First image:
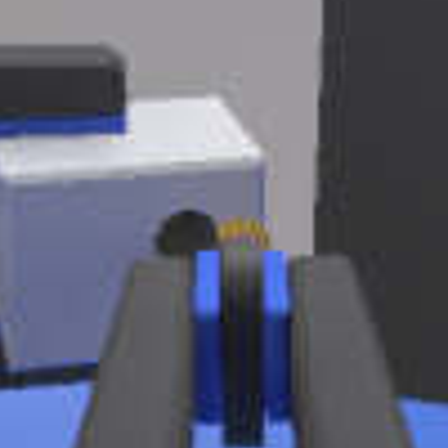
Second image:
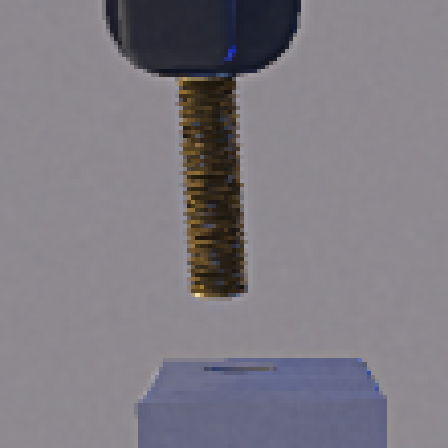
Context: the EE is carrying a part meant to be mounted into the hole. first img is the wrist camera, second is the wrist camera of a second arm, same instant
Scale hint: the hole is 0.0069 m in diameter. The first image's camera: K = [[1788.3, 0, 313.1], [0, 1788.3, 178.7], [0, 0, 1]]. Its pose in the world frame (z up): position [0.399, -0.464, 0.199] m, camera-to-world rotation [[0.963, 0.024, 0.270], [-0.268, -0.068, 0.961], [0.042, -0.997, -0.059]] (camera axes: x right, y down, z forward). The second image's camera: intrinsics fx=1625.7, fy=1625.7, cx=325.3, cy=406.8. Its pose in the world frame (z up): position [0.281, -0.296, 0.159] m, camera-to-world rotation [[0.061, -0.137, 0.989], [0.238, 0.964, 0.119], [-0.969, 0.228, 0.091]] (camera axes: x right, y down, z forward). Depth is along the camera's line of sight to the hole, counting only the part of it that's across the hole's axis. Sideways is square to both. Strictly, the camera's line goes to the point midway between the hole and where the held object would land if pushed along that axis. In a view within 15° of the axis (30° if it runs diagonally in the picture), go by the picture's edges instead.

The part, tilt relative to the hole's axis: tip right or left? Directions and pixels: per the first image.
Right
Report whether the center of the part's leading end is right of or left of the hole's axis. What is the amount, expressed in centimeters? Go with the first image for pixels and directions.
Right, 0.45 cm
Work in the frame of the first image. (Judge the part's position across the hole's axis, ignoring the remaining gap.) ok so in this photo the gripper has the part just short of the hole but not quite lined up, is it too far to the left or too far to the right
too far to the right
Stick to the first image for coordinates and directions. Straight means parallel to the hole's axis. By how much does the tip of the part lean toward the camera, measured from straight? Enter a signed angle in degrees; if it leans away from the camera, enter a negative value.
-7°
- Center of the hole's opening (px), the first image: (188, 242)
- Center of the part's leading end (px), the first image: (241, 244)
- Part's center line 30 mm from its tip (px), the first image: (242, 353)
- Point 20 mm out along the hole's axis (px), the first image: (228, 312)
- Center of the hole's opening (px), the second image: (239, 367)
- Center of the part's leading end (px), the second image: (219, 292)
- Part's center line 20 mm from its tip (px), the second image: (207, 88)
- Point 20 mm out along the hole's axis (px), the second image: (235, 159)
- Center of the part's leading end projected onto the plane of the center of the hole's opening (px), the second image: (220, 363)
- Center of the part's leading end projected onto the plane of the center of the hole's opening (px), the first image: (226, 221)
